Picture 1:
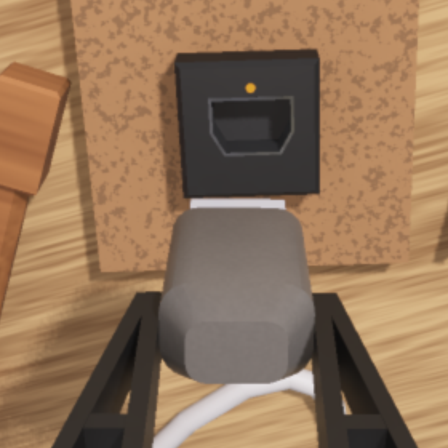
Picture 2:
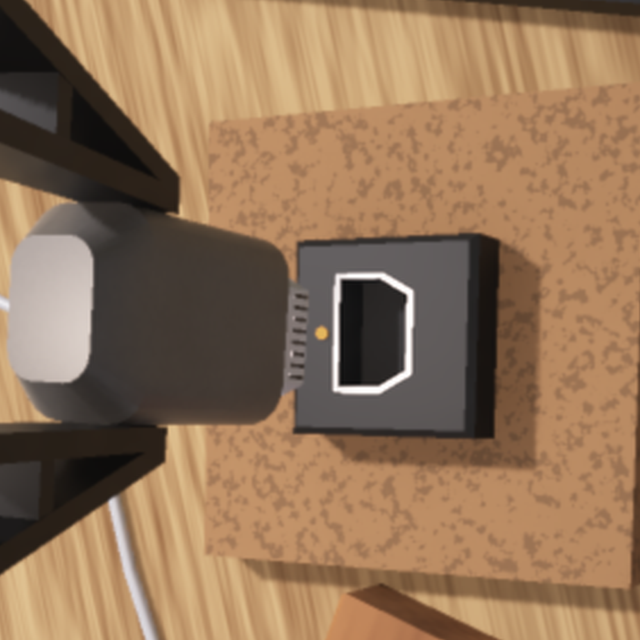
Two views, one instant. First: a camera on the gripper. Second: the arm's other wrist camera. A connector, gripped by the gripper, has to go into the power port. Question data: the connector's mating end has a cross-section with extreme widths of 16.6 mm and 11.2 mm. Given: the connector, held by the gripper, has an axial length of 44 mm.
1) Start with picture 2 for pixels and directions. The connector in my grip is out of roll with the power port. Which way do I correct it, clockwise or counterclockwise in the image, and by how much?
Counterclockwise, by 2.7°.

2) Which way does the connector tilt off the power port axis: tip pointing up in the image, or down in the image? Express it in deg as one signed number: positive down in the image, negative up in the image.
0.6

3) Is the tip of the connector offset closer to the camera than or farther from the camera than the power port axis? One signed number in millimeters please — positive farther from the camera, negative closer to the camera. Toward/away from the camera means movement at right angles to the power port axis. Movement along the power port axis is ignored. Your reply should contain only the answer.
-5.7

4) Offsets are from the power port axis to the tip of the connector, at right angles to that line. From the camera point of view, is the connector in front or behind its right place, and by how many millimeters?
In front, 5.7 mm

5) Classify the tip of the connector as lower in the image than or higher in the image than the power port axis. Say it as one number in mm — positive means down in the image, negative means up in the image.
2.2

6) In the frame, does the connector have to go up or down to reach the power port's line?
It has to go up in the frame.
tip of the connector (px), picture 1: x=237, y=227
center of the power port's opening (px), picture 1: x=251, y=126
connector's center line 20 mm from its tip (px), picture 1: x=237, y=276
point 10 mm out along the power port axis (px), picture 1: x=251, y=140
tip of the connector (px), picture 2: x=267, y=336
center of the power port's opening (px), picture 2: x=372, y=333
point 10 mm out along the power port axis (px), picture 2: x=344, y=329
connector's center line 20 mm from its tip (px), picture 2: x=182, y=325
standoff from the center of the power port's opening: 43.4 mm
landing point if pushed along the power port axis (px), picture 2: x=403, y=350
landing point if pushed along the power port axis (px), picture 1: x=240, y=150
